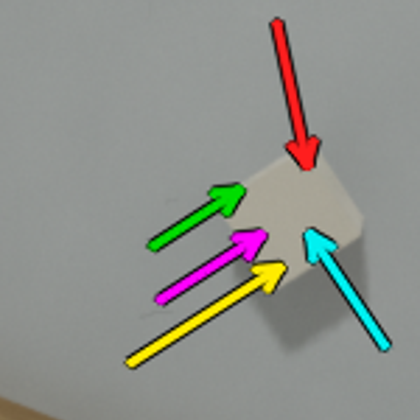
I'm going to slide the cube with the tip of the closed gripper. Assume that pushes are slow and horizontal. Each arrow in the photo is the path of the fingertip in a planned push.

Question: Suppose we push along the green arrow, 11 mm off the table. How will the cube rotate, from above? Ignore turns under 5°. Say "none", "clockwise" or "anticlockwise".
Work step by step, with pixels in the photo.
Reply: The push goes from [153, 246] to [239, 190].
In the photo, it goes mostly right.
The center of mass is at [293, 212].
The push's line passes above the center of mass.
Pushing right, above the center of mass, turns it clockwise.
Answer: clockwise
